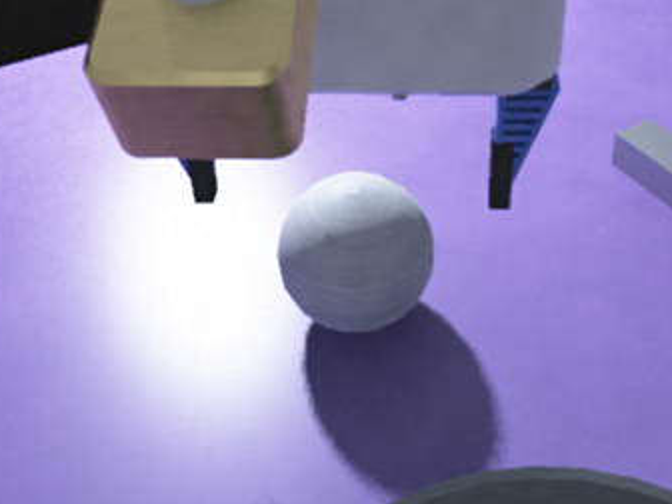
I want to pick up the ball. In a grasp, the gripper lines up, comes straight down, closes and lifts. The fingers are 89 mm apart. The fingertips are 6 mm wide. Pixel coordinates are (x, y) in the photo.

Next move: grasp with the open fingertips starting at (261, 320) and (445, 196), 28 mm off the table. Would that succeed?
Yes.
